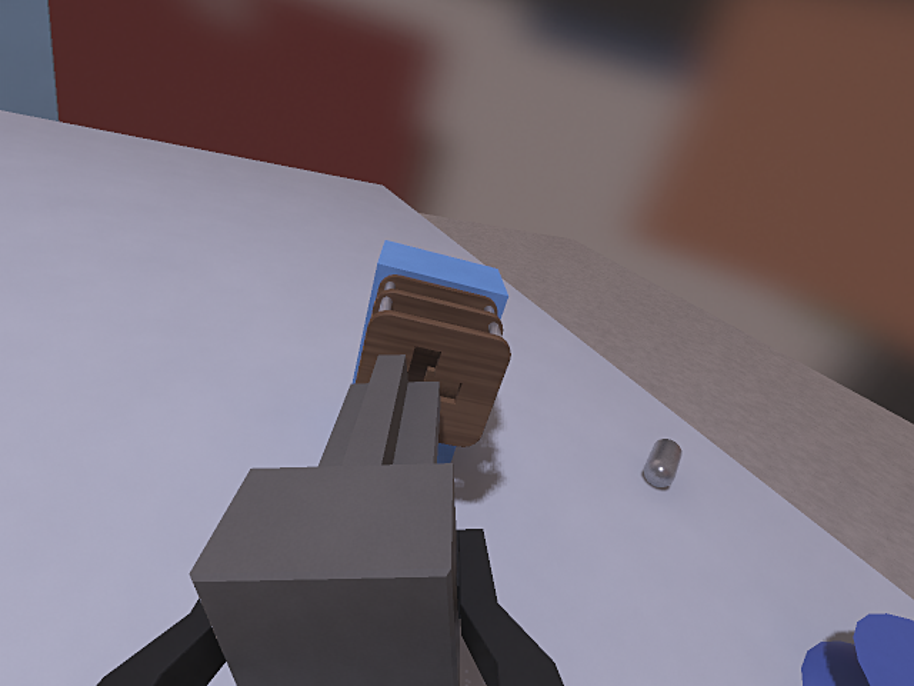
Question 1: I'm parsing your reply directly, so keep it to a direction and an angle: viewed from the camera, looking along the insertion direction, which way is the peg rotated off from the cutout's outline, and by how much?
counterclockwise 18°
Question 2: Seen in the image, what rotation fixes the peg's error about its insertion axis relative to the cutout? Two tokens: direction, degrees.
clockwise 18
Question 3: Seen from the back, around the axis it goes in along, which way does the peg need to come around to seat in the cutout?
Clockwise
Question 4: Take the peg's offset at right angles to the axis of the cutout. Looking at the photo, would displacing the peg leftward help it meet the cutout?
No
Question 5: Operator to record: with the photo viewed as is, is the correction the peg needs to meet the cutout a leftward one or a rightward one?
Rightward
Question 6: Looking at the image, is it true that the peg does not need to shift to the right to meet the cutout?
No
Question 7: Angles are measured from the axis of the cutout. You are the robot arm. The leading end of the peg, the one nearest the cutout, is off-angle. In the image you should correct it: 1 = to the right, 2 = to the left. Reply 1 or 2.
2
